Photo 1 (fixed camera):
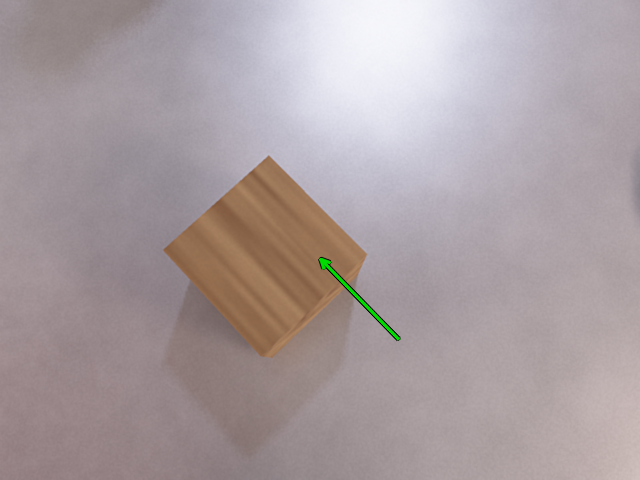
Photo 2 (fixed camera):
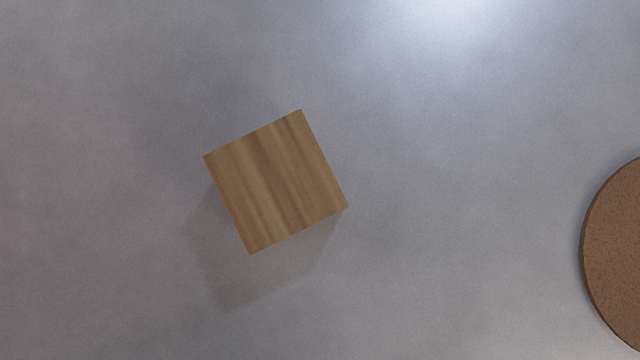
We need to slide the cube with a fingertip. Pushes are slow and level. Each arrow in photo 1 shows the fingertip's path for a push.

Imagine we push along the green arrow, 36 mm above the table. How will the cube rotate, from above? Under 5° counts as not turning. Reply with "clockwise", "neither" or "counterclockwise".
counterclockwise
